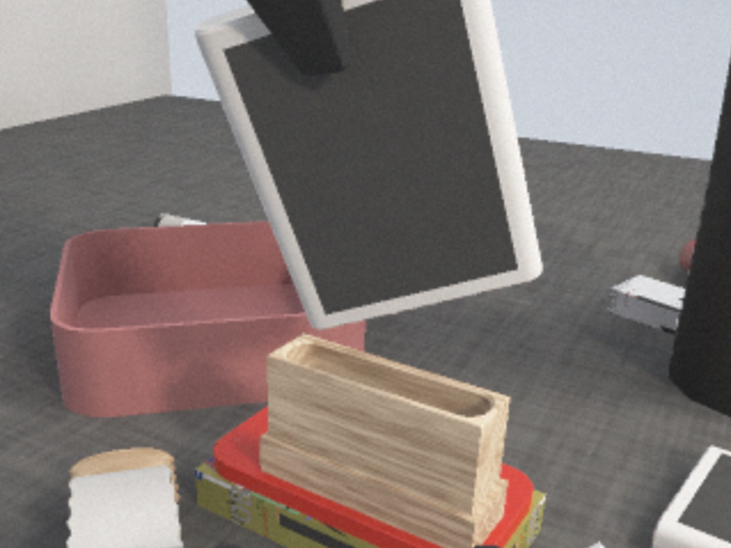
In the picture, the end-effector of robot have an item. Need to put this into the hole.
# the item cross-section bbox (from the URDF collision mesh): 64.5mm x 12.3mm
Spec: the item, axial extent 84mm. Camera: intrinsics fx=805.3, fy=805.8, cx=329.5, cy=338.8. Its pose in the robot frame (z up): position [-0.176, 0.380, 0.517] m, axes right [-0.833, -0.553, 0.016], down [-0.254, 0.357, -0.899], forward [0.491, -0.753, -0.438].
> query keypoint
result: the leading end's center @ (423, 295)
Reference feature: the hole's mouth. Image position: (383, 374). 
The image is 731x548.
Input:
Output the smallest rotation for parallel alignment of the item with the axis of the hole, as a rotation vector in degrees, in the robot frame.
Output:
[18, -11, 0]
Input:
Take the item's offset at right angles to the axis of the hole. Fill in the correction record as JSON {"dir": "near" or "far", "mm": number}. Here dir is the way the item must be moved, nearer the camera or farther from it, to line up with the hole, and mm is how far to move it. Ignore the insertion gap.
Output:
{"dir": "far", "mm": 5.5}
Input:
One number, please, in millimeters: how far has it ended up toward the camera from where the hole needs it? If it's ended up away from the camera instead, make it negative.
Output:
+5.5 mm
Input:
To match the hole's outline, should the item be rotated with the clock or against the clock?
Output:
with
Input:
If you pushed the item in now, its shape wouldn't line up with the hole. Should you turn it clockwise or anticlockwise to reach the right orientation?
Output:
Turn it clockwise.
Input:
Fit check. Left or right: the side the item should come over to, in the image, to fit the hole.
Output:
Left
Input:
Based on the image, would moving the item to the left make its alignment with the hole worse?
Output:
No
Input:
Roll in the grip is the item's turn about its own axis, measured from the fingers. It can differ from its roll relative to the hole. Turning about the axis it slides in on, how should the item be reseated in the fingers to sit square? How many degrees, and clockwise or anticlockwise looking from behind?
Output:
29 degrees clockwise
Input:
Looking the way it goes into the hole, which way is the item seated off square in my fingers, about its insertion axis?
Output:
Counterclockwise
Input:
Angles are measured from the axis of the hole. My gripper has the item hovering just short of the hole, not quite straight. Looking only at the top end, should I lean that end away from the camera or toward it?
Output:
Away from the camera.
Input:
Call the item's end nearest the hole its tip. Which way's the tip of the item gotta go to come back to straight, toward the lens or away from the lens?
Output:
Toward
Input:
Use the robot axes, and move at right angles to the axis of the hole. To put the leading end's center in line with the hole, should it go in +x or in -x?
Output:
+x
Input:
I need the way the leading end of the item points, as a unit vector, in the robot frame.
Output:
[-0.18, -0.30, -0.94]
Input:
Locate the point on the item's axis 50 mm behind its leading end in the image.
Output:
(372, 126)
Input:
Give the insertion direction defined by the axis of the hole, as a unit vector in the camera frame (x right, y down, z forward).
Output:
[-0.02, 0.90, 0.44]
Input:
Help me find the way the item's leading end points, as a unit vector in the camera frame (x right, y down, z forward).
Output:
[0.31, 0.78, 0.55]
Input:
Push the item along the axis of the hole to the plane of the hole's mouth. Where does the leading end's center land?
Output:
(416, 386)
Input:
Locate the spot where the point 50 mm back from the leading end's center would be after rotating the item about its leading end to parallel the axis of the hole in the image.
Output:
(436, 108)
